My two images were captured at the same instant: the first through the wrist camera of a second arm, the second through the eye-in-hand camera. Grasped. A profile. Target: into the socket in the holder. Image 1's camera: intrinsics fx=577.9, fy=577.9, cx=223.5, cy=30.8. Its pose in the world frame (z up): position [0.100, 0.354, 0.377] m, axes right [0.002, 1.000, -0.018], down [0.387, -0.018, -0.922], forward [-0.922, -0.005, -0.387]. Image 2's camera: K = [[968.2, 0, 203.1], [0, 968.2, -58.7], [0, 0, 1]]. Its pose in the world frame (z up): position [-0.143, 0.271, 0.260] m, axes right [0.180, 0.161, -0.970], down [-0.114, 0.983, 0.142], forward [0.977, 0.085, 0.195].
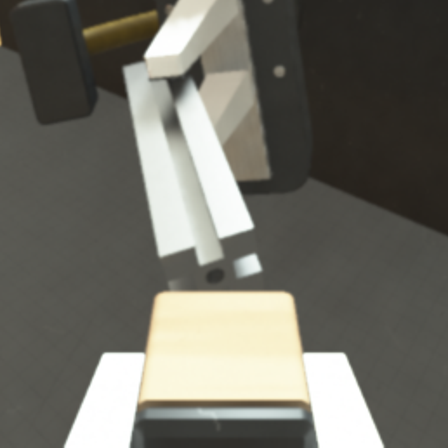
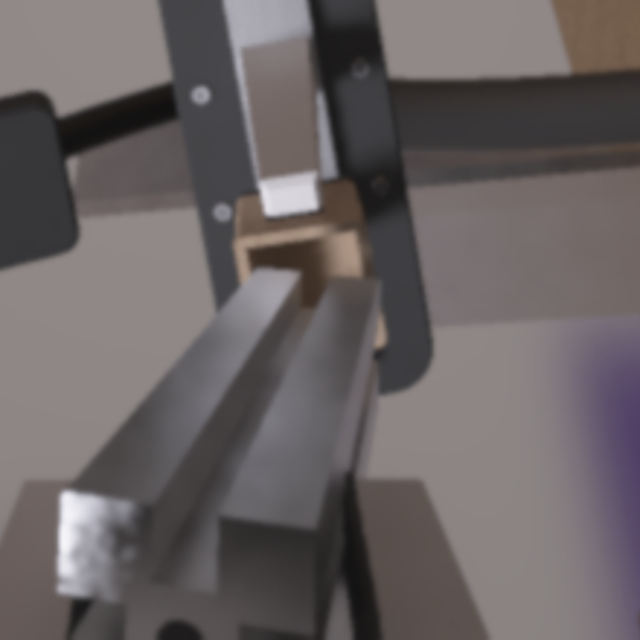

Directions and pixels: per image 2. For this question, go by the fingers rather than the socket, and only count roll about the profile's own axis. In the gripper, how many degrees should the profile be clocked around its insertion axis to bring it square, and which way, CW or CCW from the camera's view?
3° CCW

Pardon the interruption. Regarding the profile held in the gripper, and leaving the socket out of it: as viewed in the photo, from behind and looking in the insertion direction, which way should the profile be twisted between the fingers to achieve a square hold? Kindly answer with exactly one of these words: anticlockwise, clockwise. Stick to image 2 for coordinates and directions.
anticlockwise

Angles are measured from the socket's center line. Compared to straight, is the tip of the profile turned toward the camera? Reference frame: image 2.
No

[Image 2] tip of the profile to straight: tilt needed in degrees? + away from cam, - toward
-14°

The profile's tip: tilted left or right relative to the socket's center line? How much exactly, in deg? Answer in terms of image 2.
9° right

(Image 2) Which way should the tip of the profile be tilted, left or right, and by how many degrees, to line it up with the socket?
Left, 9 degrees

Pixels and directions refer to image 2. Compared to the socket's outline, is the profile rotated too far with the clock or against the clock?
with

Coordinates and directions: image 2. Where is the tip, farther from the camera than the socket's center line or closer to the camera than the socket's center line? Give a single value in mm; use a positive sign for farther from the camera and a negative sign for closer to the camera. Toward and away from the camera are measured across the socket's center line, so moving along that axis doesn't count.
-2

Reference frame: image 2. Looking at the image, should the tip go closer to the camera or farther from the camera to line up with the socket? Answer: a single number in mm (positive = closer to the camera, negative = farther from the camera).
-2
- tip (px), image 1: (215, 276)
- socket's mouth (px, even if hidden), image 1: (224, 349)
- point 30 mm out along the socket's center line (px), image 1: (224, 245)
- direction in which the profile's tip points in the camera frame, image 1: [0.24, 0.39, -0.89]
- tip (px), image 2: (315, 337)
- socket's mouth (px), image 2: (310, 292)
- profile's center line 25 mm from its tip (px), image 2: (294, 387)
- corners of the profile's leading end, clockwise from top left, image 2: (256, 268), (379, 278), (377, 409), (253, 394)
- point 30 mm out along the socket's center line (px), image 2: (320, 382)
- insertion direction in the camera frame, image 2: [0.06, -0.09, 0.99]
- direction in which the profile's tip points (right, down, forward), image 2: [0.23, 0.12, 0.97]
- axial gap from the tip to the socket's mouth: 20 mm
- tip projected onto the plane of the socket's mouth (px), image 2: (309, 283)
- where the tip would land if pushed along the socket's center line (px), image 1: (213, 350)
